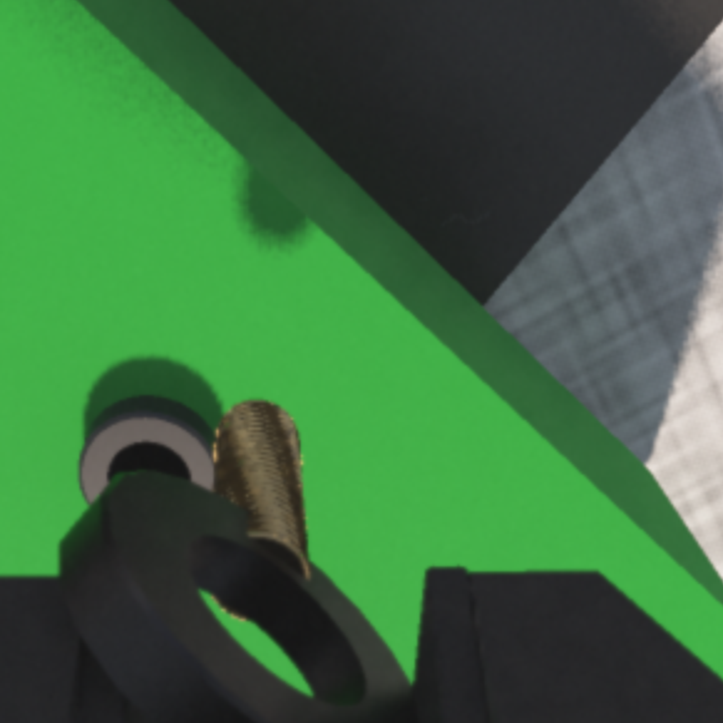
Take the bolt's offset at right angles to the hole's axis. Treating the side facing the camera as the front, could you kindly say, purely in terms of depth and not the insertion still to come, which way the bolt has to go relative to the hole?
Toward the back

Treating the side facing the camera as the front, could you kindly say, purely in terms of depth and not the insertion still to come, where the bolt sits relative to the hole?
In front of it

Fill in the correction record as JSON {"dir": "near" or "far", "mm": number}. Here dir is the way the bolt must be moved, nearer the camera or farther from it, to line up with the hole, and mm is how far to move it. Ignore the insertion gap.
{"dir": "far", "mm": 9}

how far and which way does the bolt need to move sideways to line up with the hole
8 mm left

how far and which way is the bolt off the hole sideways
8 mm right

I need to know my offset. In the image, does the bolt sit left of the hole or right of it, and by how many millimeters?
Right of it, 8 mm
